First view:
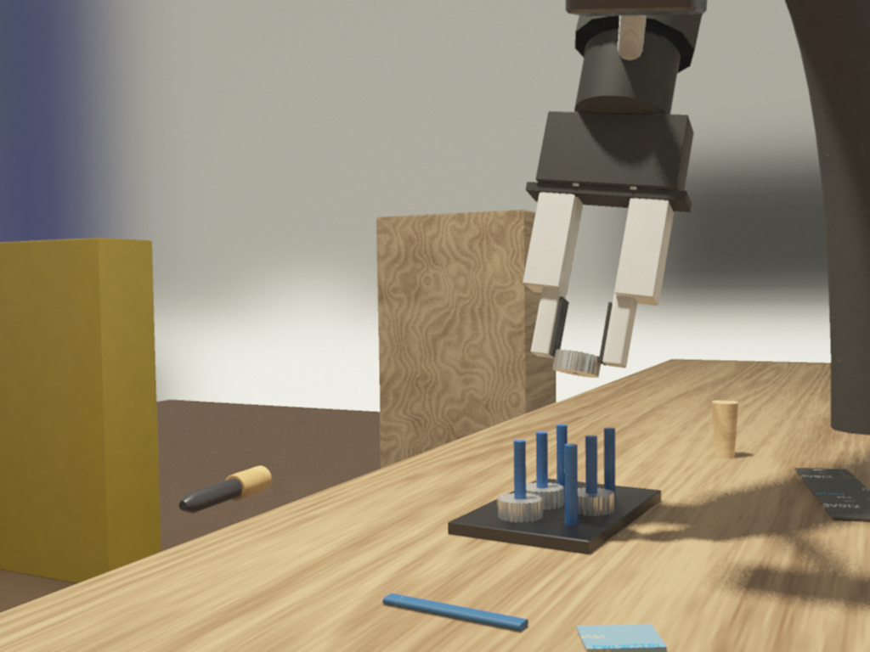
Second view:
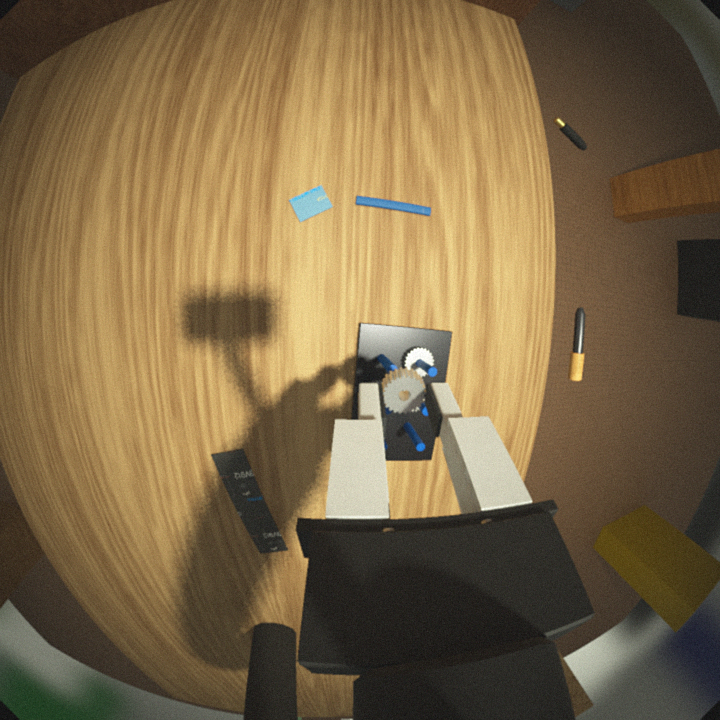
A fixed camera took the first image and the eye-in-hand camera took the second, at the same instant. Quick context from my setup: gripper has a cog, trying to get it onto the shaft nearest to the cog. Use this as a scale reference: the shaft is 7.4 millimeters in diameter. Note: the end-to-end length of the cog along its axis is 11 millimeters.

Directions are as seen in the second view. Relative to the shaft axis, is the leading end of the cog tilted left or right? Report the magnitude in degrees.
right, 6.3°

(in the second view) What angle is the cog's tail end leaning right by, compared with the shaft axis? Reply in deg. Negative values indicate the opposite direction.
-6.3

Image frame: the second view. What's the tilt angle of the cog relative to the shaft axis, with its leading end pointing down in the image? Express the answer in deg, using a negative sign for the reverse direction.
-14.8
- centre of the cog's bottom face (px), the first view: (575, 373)
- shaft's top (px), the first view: (571, 444)
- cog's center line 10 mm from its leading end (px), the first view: (578, 356)
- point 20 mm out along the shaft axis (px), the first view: (570, 410)
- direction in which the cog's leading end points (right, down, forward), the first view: [-0.19, 0.97, -0.14]
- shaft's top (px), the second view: (392, 369)
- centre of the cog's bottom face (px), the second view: (402, 386)
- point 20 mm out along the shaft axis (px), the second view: (398, 376)
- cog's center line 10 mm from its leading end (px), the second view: (404, 394)
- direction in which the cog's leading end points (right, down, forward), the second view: [0.00, -0.44, 0.90]
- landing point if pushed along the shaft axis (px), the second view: (388, 370)
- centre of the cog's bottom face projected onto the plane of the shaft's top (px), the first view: (576, 444)
